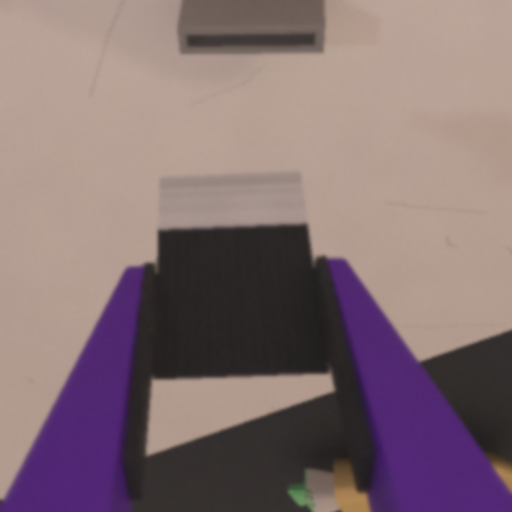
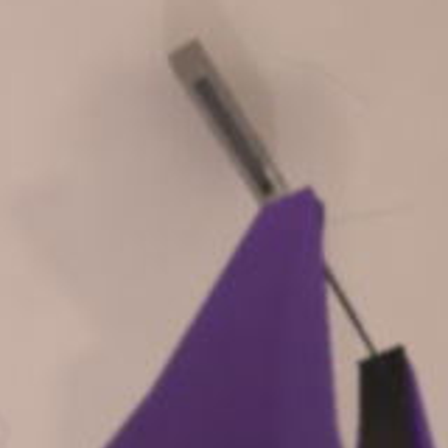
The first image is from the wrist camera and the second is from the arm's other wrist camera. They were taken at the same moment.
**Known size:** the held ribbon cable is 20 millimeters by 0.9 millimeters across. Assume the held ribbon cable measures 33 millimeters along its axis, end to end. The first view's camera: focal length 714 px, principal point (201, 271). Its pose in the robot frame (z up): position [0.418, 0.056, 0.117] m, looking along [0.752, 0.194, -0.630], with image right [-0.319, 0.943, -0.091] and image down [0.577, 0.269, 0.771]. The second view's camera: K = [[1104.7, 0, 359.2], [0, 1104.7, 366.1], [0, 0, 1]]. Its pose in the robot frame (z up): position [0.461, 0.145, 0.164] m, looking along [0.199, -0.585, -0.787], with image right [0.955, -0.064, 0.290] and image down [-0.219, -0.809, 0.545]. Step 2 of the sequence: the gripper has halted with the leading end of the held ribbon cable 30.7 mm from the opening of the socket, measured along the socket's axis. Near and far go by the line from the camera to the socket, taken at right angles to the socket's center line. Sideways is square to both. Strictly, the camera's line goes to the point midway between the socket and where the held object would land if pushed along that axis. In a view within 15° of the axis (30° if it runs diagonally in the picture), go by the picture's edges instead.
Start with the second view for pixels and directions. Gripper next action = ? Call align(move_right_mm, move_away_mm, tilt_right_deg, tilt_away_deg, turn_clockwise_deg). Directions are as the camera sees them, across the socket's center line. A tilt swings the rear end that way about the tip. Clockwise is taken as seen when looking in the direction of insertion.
align(-2.1, -1.4, 0, 6, -2)
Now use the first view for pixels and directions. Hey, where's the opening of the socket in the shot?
(250, 41)
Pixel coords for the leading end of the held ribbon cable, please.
(229, 176)
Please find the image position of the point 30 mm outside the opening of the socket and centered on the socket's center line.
(240, 162)
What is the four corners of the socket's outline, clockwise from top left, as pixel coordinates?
(186, 36), (315, 34), (314, 46), (187, 47)
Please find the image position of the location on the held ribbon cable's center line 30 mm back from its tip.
(239, 355)
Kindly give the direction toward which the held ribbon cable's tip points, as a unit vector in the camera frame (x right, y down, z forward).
[-0.01, -0.77, 0.63]
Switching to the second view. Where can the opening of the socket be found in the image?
(237, 139)
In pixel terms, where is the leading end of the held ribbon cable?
(304, 232)
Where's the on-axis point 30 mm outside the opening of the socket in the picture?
(284, 229)
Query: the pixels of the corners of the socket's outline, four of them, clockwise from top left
(193, 84), (206, 76), (277, 189), (265, 196)
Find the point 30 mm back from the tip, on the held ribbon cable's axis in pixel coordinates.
(364, 337)
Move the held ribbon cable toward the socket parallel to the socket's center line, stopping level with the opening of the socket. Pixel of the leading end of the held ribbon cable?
(253, 140)
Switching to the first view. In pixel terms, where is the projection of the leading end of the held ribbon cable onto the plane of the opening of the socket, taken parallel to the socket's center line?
(241, 51)
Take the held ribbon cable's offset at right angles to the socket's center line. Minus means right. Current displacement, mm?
1.3 mm
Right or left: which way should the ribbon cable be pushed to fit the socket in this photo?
It should be pushed to the right.
